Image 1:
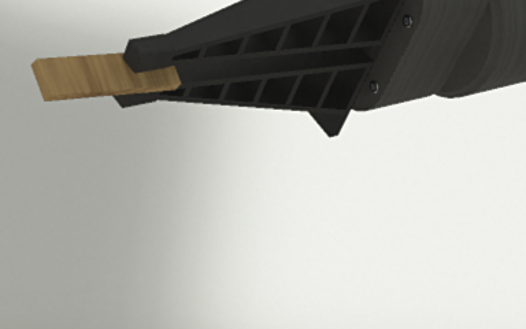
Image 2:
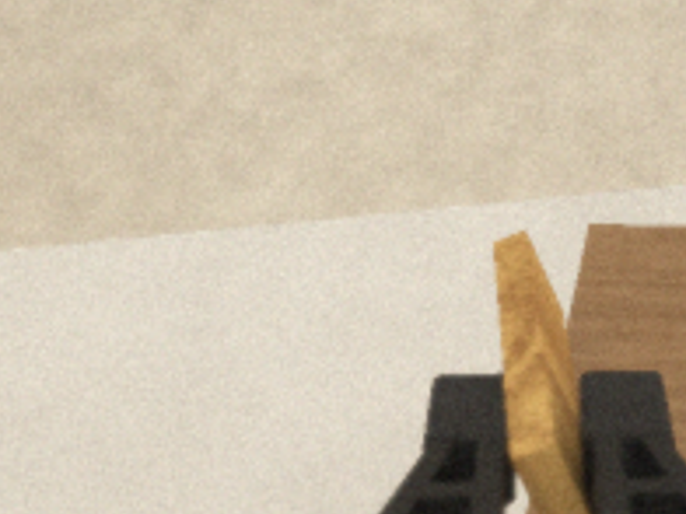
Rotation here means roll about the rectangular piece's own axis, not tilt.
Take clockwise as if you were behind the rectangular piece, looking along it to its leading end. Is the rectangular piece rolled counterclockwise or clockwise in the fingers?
Counterclockwise
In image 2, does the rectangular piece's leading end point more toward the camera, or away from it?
Away
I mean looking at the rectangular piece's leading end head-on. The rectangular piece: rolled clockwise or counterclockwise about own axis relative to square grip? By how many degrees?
21° clockwise
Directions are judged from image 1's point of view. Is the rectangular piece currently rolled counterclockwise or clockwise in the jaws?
Clockwise
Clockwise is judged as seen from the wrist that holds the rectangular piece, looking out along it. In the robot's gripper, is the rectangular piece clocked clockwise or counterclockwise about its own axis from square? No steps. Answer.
Counterclockwise
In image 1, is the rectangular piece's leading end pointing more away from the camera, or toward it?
Toward
